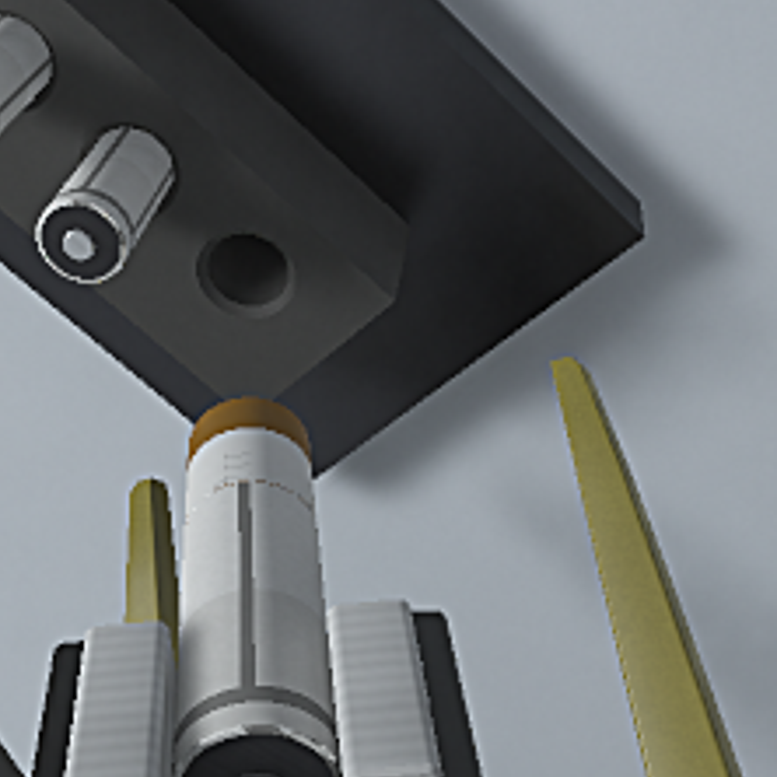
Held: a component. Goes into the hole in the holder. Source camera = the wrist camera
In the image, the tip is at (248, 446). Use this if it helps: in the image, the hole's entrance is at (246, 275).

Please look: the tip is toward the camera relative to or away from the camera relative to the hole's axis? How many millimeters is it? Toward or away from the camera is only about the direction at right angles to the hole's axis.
Toward, 21 mm
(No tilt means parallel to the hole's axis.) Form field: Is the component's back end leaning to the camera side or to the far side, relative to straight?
The back end leans 8° to the camera side.
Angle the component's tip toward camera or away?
toward
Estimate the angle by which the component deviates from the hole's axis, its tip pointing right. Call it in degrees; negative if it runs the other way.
-11
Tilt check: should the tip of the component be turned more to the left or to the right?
right
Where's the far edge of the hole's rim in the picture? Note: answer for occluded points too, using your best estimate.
(233, 307)
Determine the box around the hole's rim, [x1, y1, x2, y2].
[205, 238, 287, 310]
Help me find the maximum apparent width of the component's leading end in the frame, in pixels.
120 px
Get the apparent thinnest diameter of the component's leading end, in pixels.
99 px
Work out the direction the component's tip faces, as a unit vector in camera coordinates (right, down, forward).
[-0.03, -0.46, 0.89]
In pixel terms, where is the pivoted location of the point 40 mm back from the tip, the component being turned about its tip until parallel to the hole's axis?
(157, 715)
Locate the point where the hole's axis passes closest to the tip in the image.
(133, 540)
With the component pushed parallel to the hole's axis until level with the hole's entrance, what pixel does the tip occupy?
(335, 192)
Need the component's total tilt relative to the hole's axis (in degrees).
14 deg
